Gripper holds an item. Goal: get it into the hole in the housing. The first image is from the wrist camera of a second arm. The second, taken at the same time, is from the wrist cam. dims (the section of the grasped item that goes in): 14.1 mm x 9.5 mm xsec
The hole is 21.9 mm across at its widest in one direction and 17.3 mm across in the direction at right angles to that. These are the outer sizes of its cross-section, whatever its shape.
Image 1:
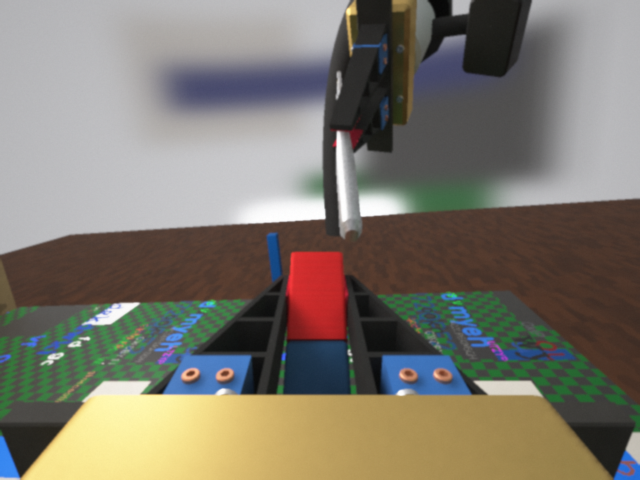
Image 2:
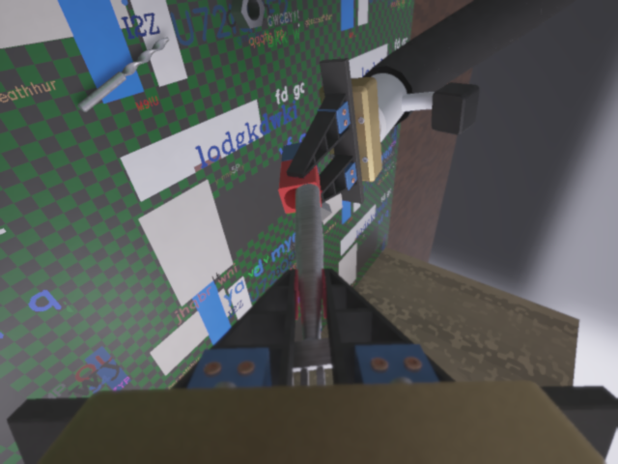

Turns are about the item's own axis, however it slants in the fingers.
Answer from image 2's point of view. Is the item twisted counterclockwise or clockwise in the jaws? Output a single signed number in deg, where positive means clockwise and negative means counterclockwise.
-10
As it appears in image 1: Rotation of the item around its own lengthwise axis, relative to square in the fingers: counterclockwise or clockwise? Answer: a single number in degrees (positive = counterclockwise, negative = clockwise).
-10
